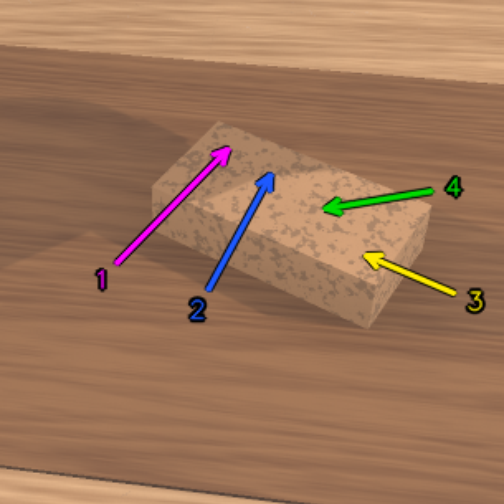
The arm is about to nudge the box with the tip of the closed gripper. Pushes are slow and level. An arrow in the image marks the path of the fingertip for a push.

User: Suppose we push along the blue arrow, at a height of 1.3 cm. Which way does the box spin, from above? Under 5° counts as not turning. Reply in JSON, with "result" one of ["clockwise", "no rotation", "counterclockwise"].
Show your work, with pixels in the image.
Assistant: The push goes from [208, 289] to [270, 175].
In the image, it goes mostly up.
The center of mass is at [288, 218].
The push's line passes left of the center of mass.
Pushing up, left of the center of mass, turns it clockwise.
Answer: {"result": "clockwise"}
